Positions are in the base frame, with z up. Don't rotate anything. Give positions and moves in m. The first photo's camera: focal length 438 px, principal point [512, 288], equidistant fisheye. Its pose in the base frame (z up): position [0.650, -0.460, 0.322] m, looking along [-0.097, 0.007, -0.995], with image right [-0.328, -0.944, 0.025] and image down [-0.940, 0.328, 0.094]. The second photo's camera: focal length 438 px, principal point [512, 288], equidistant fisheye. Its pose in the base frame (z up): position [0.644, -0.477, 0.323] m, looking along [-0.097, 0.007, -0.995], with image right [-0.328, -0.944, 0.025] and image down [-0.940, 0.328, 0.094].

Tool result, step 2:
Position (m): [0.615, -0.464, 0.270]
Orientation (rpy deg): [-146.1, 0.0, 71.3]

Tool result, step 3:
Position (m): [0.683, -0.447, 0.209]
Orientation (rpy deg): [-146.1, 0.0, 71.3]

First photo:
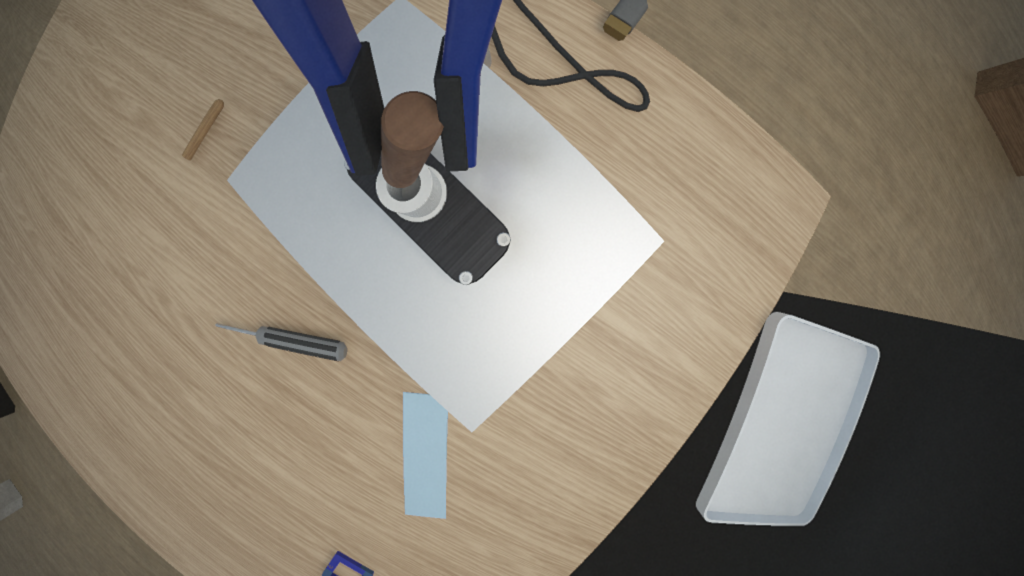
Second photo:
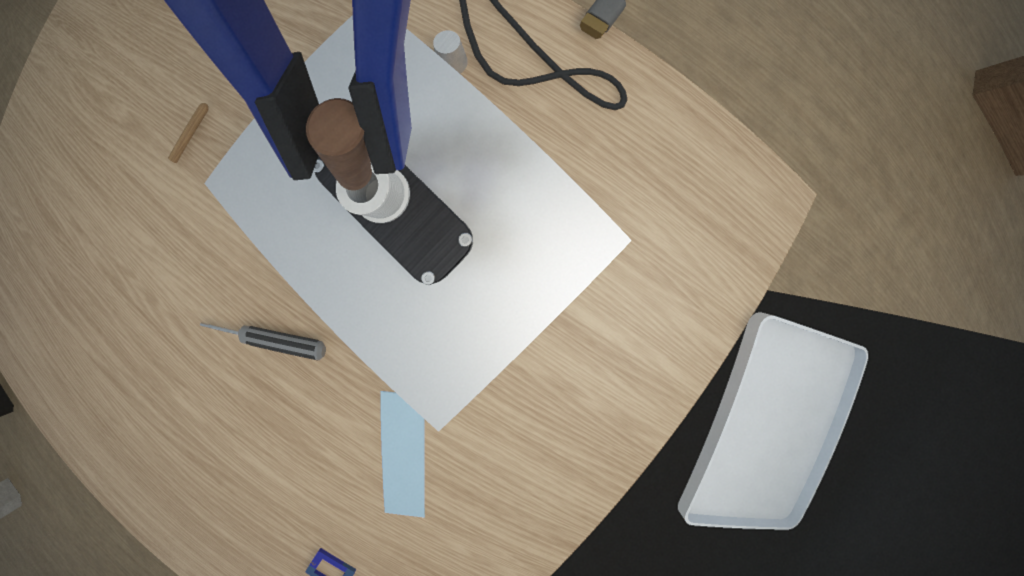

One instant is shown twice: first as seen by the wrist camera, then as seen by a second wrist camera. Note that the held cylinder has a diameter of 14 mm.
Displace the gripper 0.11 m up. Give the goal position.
[0.683, -0.447, 0.319]
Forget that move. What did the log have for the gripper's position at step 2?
[0.615, -0.464, 0.270]
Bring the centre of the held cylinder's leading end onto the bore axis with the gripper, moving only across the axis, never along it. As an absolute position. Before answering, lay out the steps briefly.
Now at [0.683, -0.447, 0.209]
Move by [-0.001, 0.004, 0.000]
x: 0.683 - 0.001 = 0.682
y: -0.447 + 0.004 = -0.443
z: 0.209 + 0.000 = 0.209
Final answer: [0.682, -0.443, 0.209]
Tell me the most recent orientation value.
[-146.1, 0.0, 71.3]
